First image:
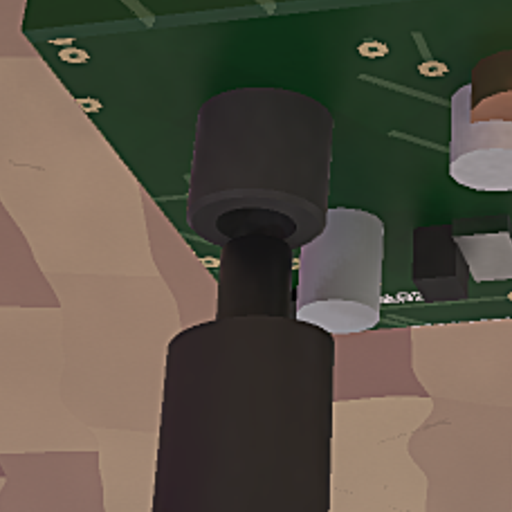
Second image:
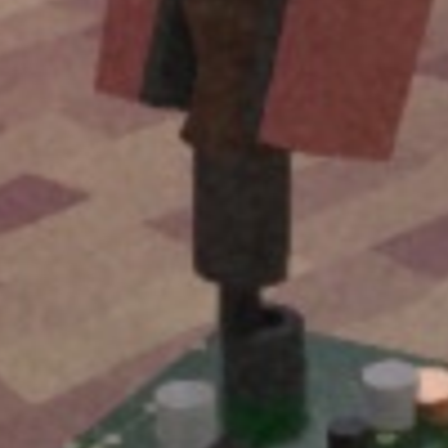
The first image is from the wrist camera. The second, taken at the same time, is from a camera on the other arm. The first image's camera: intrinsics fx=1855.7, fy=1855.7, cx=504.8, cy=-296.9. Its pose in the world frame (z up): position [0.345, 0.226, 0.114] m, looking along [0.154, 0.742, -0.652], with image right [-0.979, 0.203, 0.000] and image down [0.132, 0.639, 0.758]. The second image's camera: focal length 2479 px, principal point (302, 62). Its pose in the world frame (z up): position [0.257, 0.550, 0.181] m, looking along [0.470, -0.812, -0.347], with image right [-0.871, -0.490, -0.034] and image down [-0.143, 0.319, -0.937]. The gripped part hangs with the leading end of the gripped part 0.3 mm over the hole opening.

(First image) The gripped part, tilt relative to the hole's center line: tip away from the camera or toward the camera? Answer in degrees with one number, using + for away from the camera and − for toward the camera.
3

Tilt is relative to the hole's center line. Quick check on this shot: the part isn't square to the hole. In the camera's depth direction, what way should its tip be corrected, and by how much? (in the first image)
Toward the camera, 3°

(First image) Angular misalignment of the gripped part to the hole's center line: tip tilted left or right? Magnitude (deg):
Left, 1°

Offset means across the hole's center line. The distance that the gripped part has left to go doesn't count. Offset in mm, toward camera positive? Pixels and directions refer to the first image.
-3.3 mm

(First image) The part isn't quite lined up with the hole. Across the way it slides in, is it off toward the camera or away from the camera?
away
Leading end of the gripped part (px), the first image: (257, 250)
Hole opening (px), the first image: (255, 225)
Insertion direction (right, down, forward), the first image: [0.00, -0.76, 0.65]
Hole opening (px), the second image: (261, 319)
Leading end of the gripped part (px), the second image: (239, 327)
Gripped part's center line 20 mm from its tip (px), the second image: (242, 158)
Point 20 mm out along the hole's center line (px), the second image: (254, 152)
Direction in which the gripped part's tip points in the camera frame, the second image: [-0.02, 0.94, 0.33]
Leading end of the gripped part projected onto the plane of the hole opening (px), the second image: (239, 329)
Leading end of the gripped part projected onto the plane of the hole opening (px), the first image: (257, 246)

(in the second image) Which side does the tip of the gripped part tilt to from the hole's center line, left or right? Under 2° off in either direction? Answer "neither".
Left
